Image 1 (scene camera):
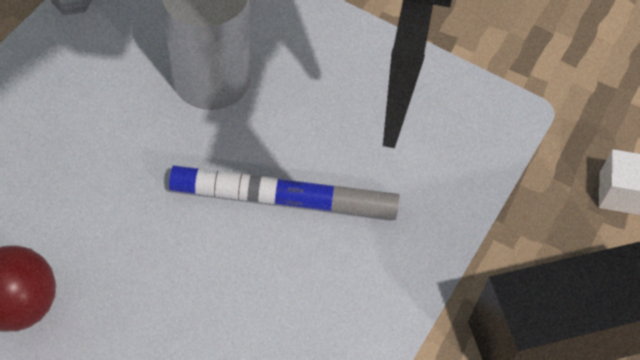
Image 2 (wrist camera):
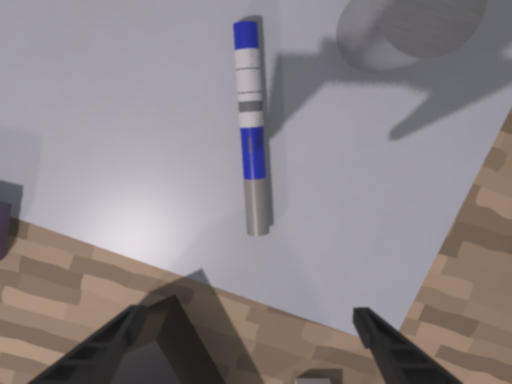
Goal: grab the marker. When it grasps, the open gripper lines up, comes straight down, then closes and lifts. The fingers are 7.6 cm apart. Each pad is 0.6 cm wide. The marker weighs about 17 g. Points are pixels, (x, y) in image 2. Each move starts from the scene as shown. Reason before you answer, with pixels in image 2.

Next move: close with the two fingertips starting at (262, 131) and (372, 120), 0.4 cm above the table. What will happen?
Way in: a finger hits the marker at (253, 128).
Answer: A finger hits the marker on the way in.

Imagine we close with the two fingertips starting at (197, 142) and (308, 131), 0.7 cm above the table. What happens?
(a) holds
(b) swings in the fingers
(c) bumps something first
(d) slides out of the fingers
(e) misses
Way in: clear.
The fingers overlap it by 0.9 cm from their tips.
Width at the pads: 1.5 cm
Once gripped, the pads press on it head-on.
Weight: about 17 g
Center of mass: (252, 134), 0.1 cm horizontally from the middle of where it's gripped
The pads can hold that.
Answer: a

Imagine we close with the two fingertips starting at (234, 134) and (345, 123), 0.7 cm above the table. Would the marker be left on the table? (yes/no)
Way in: clear.
The fingers overlap it by 0.9 cm from their tips.
Width at the pads: 1.5 cm
Once gripped, the pads press on it head-on.
Weight: about 17 g
Center of mass: (252, 134), 0.1 cm horizontally from the middle of where it's gripped
The pads can hold that.
Answer: no
